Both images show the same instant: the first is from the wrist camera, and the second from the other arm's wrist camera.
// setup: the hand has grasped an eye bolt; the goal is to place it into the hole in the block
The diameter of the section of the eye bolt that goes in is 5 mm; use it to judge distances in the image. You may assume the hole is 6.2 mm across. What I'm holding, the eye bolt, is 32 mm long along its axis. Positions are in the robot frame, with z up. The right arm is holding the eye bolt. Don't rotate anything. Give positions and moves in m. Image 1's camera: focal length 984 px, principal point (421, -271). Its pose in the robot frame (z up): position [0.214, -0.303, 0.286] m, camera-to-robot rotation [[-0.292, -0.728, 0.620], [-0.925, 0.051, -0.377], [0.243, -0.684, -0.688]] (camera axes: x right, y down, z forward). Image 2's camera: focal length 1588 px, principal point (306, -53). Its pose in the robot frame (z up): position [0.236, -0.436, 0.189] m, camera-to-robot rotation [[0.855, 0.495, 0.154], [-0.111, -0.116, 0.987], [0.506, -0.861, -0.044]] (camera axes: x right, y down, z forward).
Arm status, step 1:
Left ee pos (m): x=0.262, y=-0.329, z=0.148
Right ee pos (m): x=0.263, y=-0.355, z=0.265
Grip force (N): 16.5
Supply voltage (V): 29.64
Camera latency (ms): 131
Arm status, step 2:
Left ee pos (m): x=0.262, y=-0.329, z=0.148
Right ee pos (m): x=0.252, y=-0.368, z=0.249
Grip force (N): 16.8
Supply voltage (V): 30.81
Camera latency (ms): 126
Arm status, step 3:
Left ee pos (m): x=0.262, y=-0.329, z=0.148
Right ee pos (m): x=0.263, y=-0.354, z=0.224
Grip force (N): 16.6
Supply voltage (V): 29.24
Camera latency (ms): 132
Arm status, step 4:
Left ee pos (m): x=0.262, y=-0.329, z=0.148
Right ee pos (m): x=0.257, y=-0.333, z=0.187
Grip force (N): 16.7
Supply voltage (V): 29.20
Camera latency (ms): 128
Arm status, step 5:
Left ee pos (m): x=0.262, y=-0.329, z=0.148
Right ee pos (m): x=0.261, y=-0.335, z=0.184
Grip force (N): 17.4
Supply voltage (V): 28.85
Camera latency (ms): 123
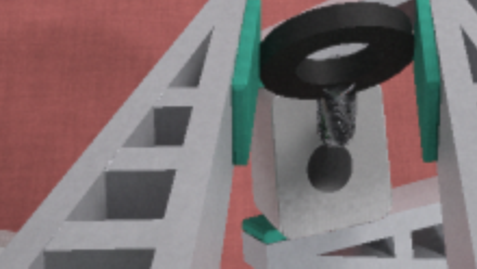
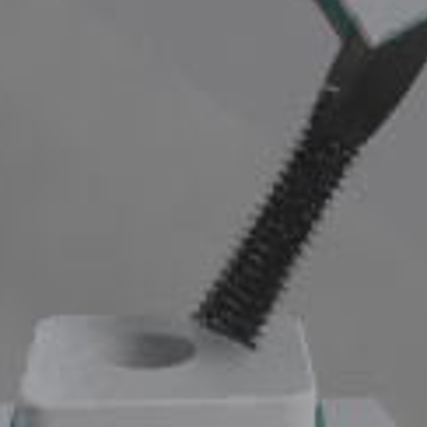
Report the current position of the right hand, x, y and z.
x=0.261, y=-0.335, z=0.184
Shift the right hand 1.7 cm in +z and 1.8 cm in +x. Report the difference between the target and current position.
x=0.018, y=0.000, z=0.017
